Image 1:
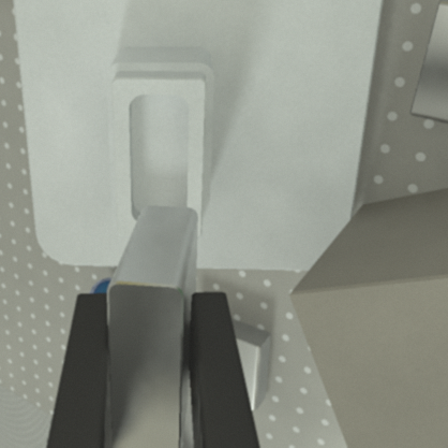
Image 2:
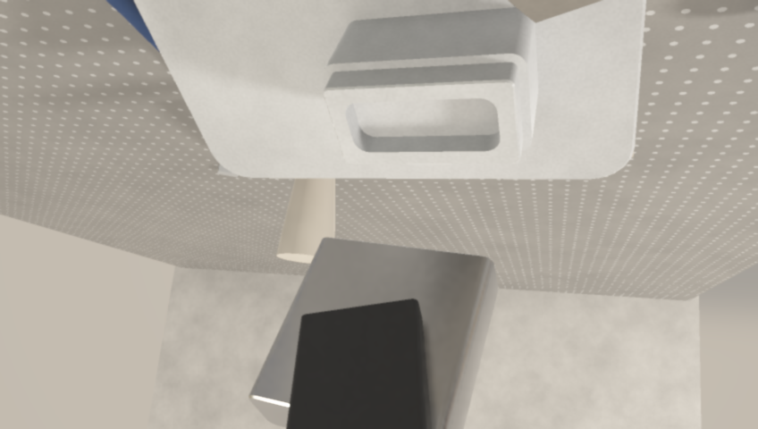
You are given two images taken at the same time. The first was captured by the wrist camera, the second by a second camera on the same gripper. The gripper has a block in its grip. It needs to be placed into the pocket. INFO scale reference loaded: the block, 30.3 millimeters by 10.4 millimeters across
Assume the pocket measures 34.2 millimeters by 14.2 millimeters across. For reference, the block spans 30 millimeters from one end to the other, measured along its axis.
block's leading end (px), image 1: (168, 282)
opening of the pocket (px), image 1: (158, 162)
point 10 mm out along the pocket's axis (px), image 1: (157, 178)
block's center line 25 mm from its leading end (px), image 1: (149, 360)
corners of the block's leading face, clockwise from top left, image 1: (140, 204), (198, 207), (194, 354), (141, 350)
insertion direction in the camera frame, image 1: [0.05, -0.41, 0.91]
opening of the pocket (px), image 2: (421, 127)
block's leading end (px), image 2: (408, 263)
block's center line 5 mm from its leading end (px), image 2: (399, 287)
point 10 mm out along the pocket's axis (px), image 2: (411, 156)
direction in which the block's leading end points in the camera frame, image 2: [0.31, -0.76, 0.57]
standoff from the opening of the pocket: 42.6 mm
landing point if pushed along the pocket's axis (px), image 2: (449, 112)
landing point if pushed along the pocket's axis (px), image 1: (173, 188)
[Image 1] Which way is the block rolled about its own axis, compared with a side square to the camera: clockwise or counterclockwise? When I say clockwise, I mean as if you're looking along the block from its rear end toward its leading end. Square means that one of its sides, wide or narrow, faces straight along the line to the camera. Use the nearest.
counterclockwise
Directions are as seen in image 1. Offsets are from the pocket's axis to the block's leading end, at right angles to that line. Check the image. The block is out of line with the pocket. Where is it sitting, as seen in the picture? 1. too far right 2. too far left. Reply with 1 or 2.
1
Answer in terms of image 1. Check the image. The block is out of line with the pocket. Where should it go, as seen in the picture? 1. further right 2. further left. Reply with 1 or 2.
2
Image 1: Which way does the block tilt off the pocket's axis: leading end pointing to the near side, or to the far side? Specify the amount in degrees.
far side, 5 degrees
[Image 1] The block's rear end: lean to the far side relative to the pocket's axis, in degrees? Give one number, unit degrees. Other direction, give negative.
-5
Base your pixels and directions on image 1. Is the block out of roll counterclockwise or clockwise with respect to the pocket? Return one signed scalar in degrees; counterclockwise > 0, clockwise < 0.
0
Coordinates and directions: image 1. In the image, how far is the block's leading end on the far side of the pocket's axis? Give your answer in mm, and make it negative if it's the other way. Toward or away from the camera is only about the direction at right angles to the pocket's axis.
6.6
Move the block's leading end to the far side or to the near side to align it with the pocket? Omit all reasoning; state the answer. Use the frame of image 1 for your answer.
near side
